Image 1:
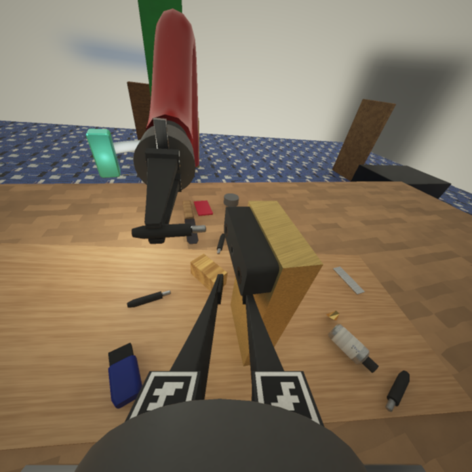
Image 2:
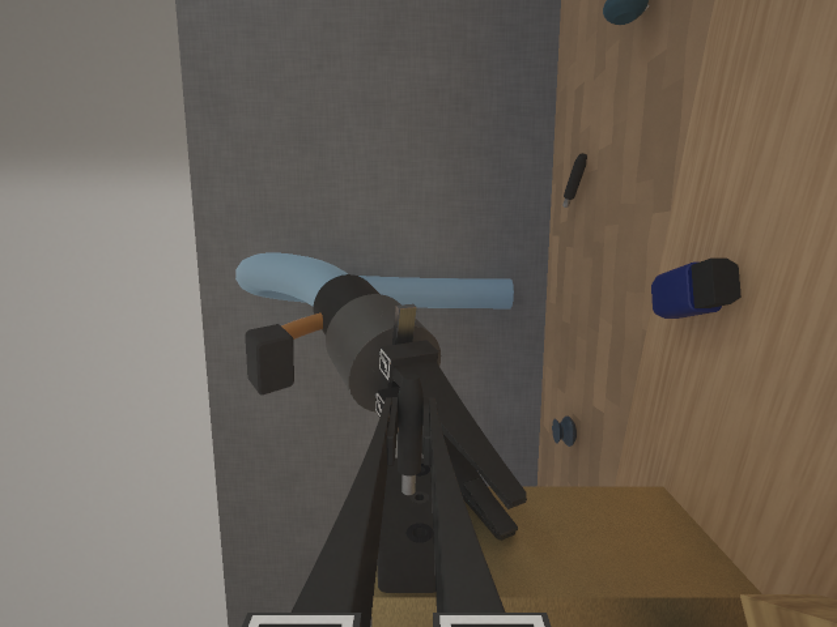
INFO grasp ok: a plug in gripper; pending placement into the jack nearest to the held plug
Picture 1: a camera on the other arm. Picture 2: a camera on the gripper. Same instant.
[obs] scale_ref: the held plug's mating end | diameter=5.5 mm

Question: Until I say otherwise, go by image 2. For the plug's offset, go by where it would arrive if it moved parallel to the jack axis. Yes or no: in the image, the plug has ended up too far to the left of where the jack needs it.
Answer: Yes

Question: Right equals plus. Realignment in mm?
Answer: 4.6 mm

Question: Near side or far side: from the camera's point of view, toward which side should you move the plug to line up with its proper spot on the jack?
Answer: Near side

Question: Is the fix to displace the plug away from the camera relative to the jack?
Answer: No

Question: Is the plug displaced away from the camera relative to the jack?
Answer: Yes
